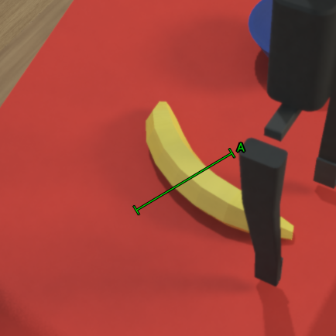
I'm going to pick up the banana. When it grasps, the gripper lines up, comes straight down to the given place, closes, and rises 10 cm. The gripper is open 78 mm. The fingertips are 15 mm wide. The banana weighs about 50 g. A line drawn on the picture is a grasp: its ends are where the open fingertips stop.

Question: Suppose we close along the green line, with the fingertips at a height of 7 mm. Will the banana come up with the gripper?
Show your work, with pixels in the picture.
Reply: Open fingertips: (136, 210) and (231, 153)
Way in: clear.
The fingers overlap it by 16 mm from their tips.
Width at the pads: 27 mm
Once gripped, the pads press on it head-on.
Weight: about 50 g
Center of mass: (197, 172), 6 mm horizontally from the middle of where it's gripped
The pads can hold that.
Answer: Yes
